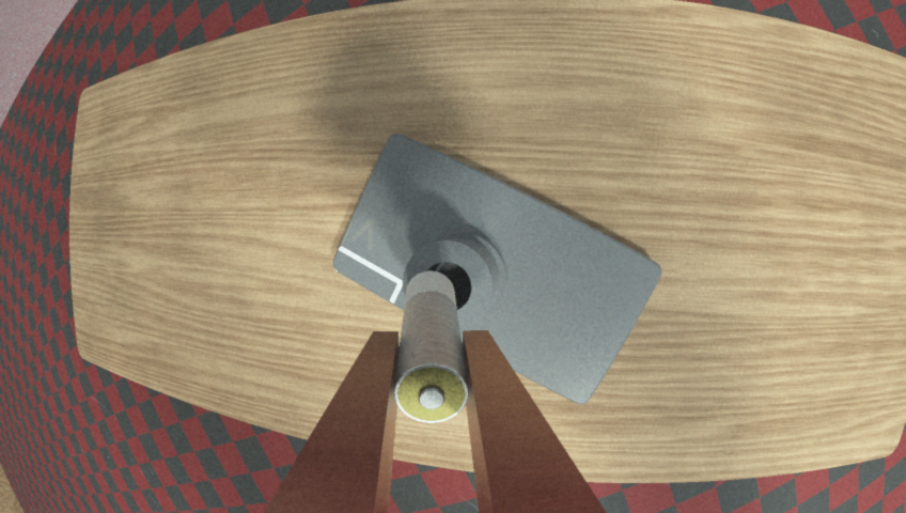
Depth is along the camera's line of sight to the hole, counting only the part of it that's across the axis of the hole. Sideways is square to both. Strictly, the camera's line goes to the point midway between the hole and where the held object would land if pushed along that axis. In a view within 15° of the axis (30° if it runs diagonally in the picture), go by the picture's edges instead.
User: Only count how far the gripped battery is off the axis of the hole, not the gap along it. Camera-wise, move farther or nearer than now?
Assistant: Nearer
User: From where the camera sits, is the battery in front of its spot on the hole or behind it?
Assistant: behind
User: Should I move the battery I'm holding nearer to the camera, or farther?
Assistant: I should move it nearer.
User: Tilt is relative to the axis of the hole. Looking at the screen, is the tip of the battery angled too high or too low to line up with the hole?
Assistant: Too high
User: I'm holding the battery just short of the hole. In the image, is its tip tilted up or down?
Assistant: Up
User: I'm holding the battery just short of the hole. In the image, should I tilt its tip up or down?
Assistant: Down
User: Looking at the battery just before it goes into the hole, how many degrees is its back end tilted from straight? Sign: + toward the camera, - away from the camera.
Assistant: +6°
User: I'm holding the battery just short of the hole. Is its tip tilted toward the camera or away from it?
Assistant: Away from the camera.
